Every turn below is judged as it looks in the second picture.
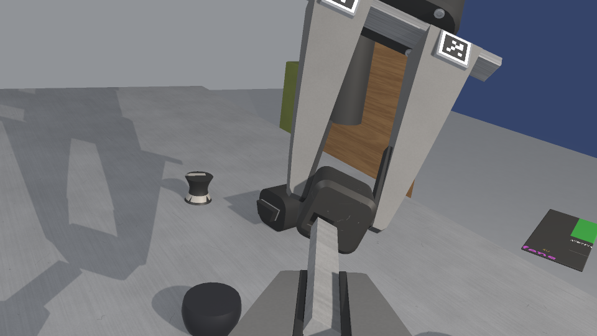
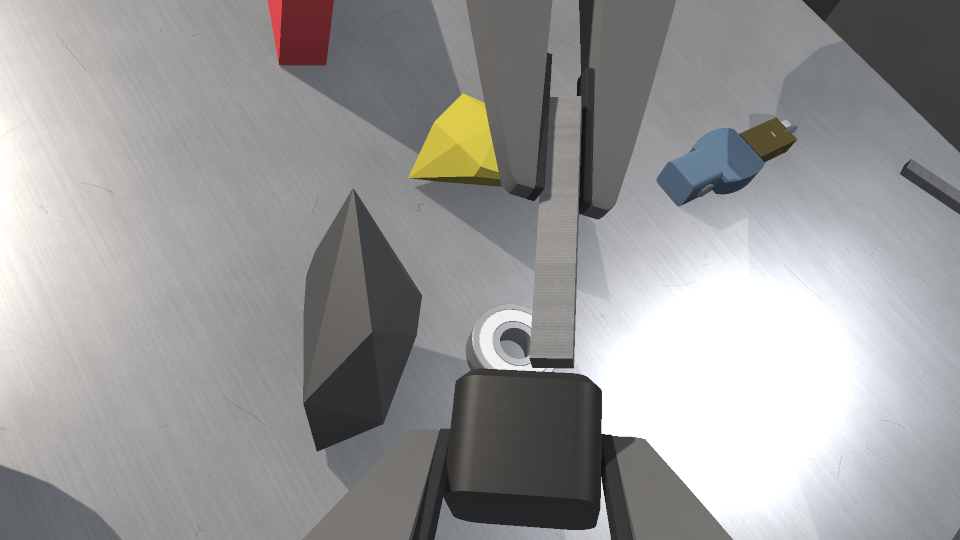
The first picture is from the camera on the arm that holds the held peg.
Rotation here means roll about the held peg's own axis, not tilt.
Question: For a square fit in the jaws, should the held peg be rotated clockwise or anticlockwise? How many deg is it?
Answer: 30° clockwise

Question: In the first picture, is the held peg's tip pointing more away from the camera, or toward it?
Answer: away
